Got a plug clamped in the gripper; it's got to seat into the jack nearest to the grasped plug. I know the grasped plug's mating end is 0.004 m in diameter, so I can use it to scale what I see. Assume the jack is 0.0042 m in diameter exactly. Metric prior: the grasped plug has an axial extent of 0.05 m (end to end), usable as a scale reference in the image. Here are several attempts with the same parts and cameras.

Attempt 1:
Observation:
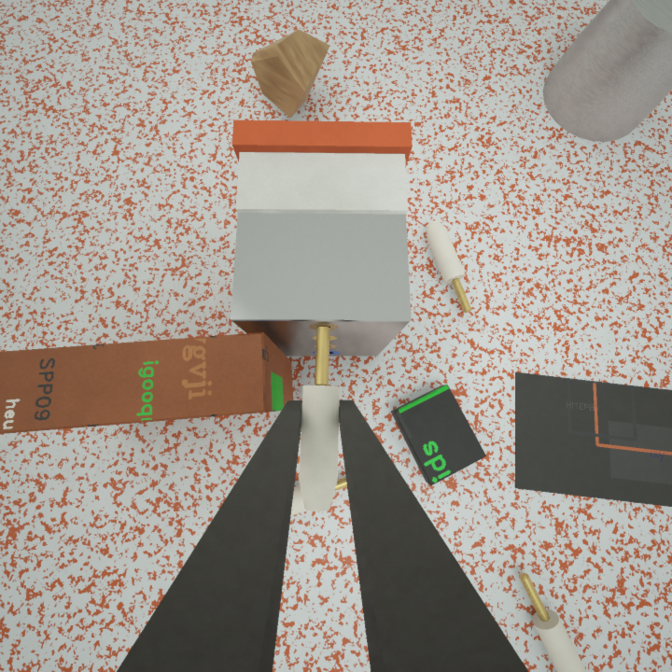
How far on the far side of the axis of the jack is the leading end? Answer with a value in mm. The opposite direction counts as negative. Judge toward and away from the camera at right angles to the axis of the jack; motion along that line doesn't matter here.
-2
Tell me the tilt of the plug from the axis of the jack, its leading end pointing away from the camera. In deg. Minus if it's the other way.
0
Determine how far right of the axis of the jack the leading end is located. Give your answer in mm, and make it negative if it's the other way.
0
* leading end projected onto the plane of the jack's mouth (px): (323, 325)
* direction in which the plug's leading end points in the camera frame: [0.02, -0.98, 0.21]

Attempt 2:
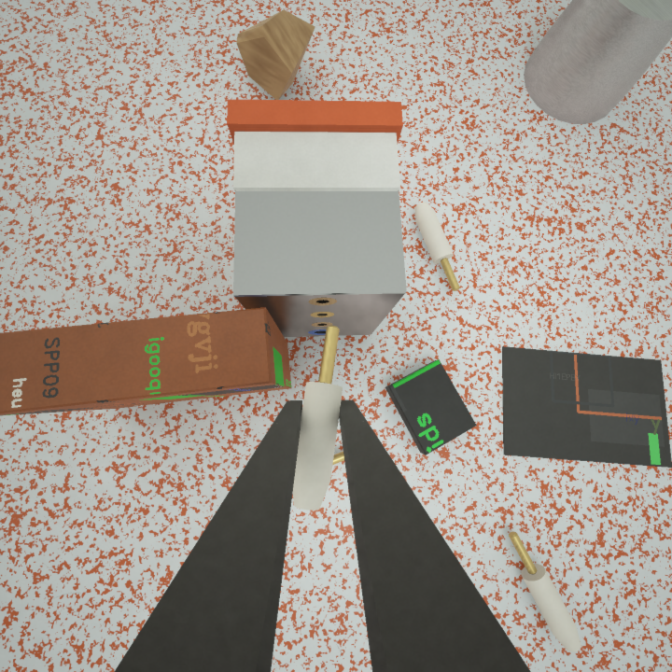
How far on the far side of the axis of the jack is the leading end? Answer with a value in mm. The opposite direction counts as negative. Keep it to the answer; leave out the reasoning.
-3
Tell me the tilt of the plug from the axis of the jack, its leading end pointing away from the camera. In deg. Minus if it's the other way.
6
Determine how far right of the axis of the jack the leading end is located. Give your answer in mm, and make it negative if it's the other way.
3
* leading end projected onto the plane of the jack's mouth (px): (332, 298)
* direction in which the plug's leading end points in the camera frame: [0.13, -0.95, 0.28]

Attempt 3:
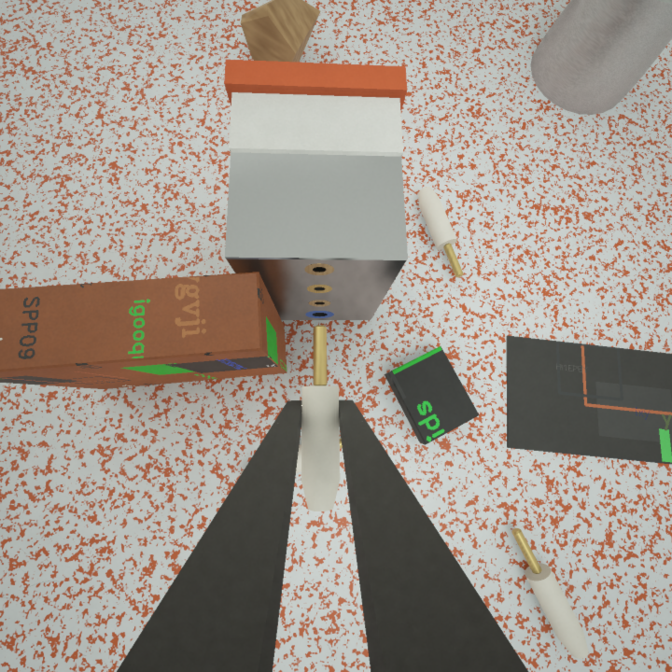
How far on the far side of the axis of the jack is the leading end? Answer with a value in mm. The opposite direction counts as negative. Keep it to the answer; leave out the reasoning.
3
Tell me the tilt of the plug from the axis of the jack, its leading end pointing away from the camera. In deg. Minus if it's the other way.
0
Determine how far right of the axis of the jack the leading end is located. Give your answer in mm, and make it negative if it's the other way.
0
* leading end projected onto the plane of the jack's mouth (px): (319, 272)
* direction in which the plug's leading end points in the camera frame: [-0.02, -0.98, 0.20]

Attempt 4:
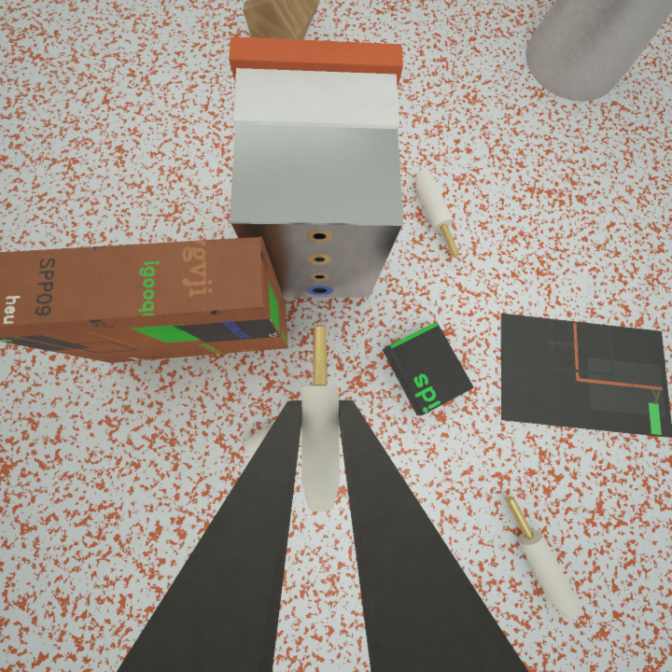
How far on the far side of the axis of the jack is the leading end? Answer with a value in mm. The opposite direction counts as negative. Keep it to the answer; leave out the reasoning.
0
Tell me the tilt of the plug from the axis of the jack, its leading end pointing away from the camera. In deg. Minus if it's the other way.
0
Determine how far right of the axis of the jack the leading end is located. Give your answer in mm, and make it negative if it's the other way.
0
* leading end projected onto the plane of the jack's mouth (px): (319, 236)
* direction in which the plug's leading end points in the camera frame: [-0.02, -0.98, 0.20]

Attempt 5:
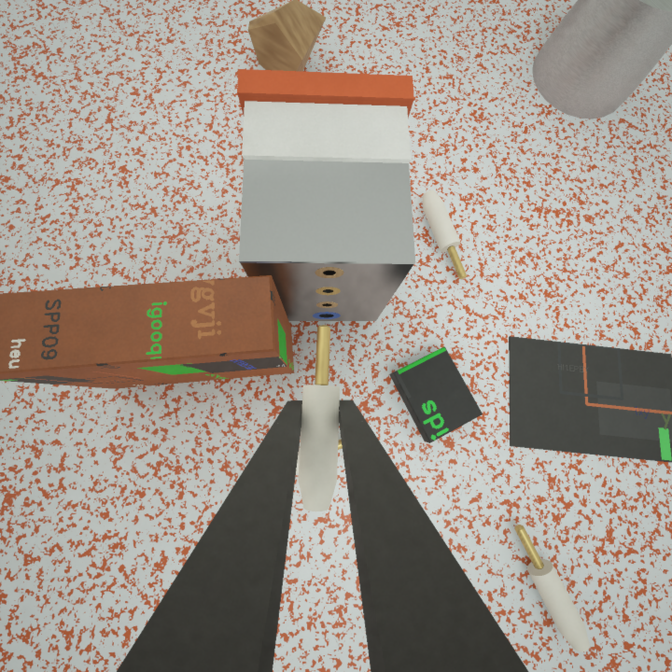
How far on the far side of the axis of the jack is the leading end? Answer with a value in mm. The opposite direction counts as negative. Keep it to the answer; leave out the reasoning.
0
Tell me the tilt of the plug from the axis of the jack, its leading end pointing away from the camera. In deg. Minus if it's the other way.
1
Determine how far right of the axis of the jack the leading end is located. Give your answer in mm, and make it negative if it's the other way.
-2
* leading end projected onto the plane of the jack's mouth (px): (323, 272)
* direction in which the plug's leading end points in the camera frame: [0.03, -0.98, 0.22]

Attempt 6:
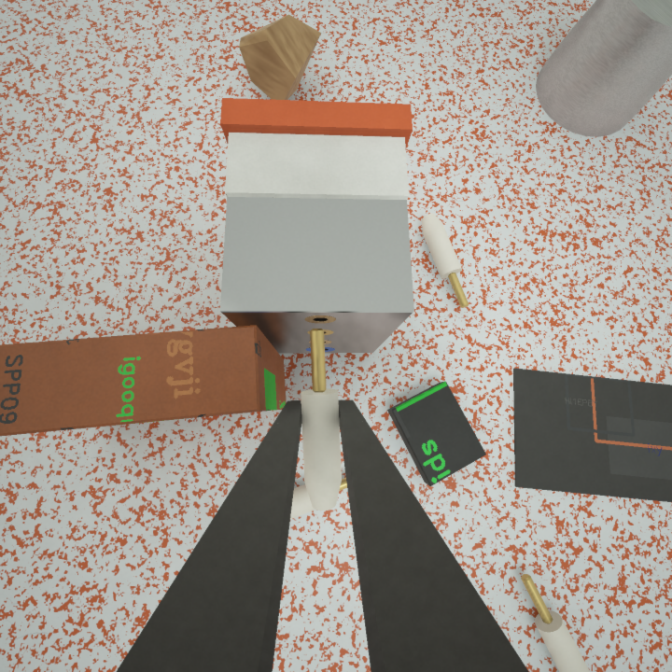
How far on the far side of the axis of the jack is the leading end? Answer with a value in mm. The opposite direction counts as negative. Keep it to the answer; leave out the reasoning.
0
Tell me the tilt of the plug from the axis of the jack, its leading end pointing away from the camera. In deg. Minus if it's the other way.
-12
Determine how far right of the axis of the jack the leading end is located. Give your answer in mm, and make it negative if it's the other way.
-1
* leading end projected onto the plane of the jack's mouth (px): (316, 319)
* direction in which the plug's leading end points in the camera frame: [-0.04, -1.00, 0.00]

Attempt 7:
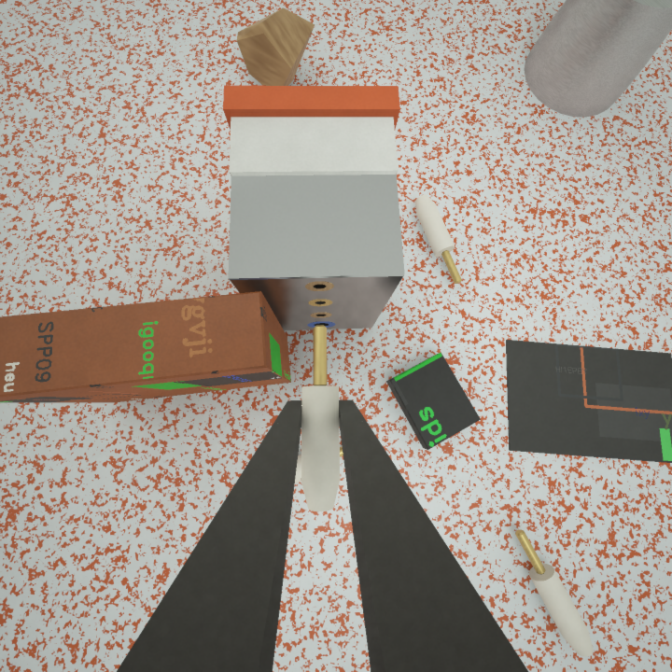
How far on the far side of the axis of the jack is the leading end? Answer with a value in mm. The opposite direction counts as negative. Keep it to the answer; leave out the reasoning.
-2
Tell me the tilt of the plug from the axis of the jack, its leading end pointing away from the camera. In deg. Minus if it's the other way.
0
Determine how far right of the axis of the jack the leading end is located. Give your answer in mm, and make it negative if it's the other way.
0
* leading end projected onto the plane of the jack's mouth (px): (318, 284)
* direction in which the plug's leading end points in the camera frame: [-0.02, -0.98, 0.20]
